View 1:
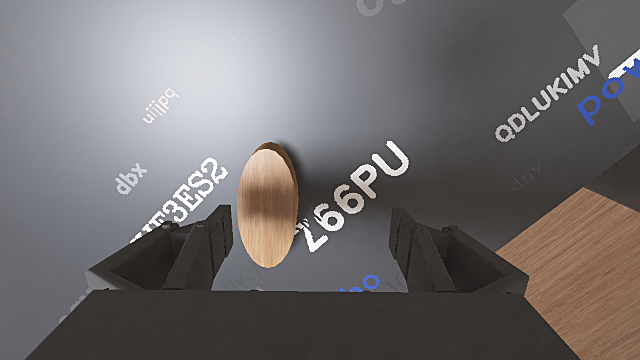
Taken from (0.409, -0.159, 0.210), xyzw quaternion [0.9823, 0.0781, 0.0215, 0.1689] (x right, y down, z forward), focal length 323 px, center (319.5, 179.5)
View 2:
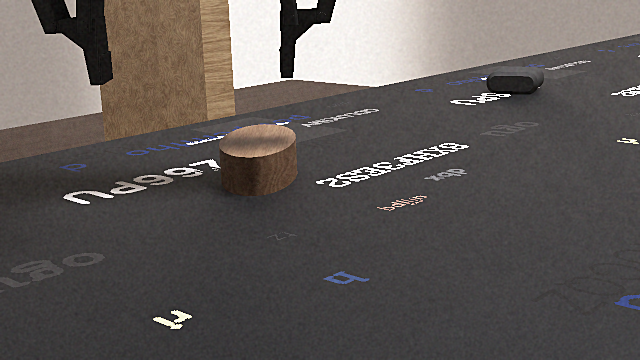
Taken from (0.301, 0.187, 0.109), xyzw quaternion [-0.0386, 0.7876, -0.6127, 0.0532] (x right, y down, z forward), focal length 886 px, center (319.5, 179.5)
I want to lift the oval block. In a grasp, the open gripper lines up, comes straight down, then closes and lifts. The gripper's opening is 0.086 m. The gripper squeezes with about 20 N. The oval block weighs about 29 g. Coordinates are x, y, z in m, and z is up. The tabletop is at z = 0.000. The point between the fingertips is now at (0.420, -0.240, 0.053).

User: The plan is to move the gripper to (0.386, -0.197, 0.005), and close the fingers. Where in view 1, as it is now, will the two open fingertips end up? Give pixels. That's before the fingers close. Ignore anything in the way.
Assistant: (201, 121) and (337, 124)

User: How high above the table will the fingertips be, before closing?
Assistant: 0.005 m

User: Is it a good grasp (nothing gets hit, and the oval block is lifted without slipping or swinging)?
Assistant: No

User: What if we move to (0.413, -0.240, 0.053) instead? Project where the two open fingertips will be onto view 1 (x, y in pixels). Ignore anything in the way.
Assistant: (219, 222) and (378, 225)

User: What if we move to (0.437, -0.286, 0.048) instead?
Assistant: (256, 290) and (397, 291)
